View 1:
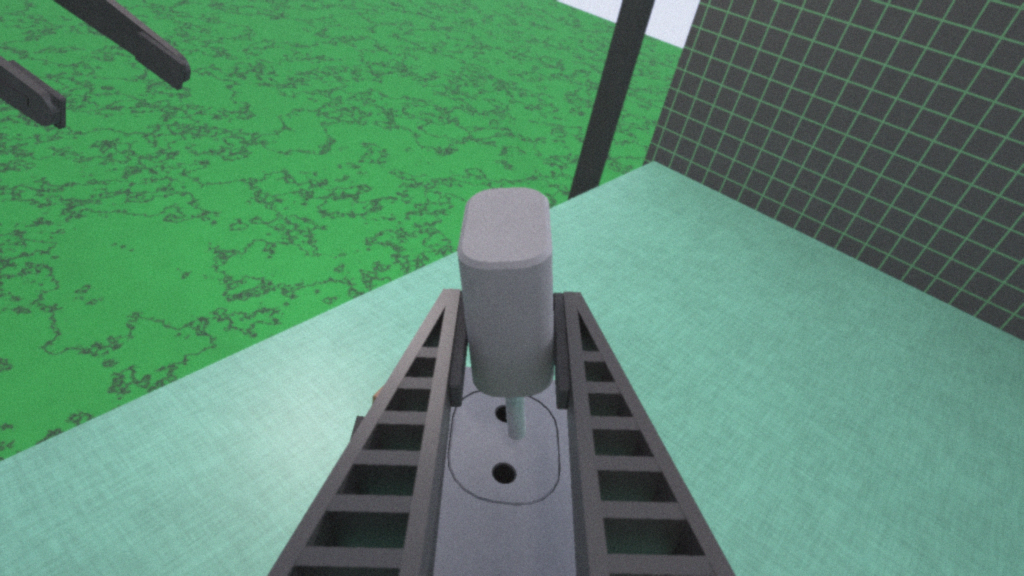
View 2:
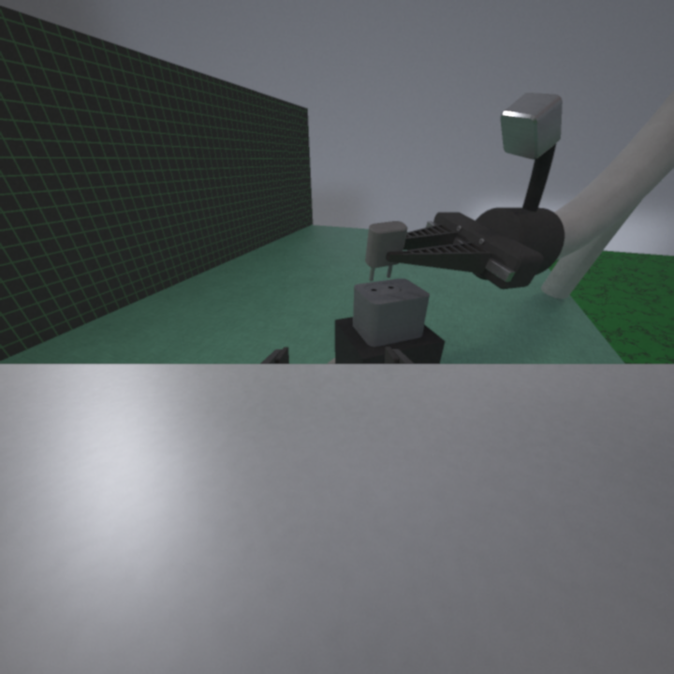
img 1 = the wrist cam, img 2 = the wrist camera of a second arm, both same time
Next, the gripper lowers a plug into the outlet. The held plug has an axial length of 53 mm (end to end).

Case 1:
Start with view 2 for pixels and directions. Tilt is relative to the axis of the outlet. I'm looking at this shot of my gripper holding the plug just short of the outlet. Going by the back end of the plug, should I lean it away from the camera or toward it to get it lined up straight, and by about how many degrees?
Away from the camera, 13°

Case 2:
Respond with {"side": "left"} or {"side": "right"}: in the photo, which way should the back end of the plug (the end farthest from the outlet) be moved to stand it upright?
{"side": "left"}

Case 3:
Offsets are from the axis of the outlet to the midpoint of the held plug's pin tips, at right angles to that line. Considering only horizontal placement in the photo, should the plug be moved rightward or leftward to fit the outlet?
It should be moved rightward.
